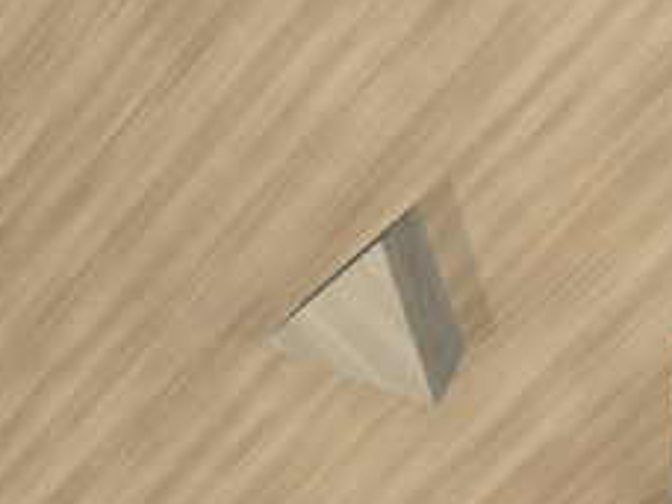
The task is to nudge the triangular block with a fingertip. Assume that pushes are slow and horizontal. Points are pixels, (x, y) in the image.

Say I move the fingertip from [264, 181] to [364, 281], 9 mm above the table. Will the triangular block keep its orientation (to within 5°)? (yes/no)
yes
